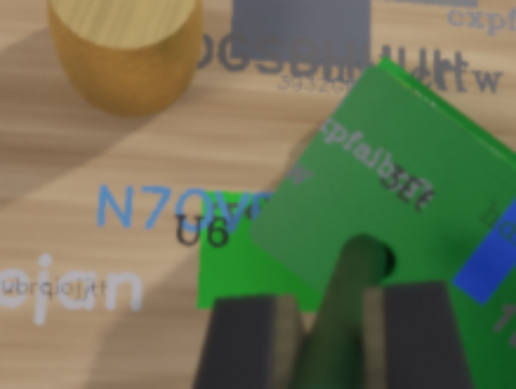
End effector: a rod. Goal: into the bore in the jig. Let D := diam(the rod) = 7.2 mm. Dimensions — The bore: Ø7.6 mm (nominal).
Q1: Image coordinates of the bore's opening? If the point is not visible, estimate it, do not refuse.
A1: (376, 262)
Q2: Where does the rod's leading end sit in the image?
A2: (363, 254)
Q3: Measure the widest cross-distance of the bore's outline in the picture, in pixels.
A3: 39 px
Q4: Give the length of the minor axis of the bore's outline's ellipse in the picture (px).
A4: 38 px
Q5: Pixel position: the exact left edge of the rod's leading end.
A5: (347, 254)
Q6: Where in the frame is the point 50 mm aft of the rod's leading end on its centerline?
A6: (336, 354)
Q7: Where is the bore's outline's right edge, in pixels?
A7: (395, 262)
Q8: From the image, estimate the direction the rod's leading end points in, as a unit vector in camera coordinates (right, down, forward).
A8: [0.07, -0.18, 0.98]
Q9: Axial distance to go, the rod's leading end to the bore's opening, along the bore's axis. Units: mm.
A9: Hard to tell when looking along the axis: probably 27 to 47 mm. A side view would settle it.
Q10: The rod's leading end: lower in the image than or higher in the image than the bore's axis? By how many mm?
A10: Higher, 6.5 mm
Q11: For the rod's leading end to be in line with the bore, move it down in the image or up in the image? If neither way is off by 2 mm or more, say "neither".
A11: Down
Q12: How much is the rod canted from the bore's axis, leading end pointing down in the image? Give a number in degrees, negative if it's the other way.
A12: -4
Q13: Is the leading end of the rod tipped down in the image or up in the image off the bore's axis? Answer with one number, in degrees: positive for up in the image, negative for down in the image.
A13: 4
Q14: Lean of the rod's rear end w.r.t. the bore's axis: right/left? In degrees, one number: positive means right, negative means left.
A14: 3
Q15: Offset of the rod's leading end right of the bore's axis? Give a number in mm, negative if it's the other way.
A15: 1.3
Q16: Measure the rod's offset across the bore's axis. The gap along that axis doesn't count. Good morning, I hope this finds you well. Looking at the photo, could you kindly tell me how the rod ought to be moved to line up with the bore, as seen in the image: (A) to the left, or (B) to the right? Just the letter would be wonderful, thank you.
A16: A
